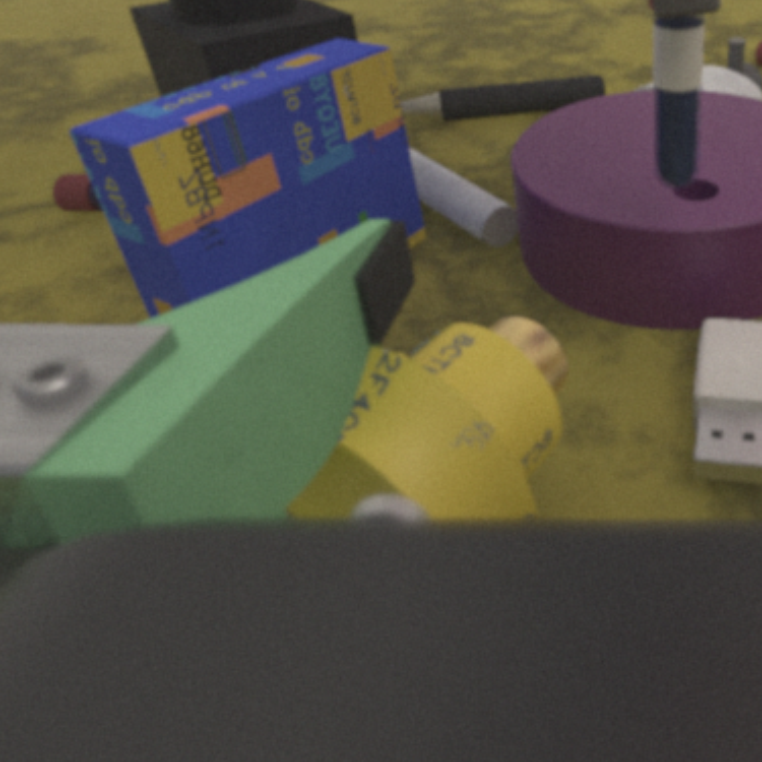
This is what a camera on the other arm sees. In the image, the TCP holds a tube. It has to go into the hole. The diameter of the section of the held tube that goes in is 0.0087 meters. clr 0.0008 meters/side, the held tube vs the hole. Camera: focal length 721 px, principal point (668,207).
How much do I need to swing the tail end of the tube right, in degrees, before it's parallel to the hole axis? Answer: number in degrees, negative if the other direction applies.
0.0
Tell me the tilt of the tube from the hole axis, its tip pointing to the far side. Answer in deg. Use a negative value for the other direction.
2.0
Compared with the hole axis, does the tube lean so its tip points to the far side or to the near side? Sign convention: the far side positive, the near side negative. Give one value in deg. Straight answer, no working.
2.0
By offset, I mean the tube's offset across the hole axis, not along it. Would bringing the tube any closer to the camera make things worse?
Yes
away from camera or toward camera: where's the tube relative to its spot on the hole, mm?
toward camera, 14.3 mm
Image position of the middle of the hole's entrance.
(696,189)
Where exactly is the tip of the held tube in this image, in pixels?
(676,186)
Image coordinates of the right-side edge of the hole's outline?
(719,190)
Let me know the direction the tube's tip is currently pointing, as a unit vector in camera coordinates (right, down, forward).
[-0.01, 0.85, 0.52]
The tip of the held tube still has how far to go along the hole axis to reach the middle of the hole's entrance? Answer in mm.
8.2 mm
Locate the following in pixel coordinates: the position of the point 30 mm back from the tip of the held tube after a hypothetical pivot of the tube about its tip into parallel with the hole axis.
(678,35)
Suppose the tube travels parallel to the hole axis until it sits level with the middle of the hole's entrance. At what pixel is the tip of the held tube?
(676,222)
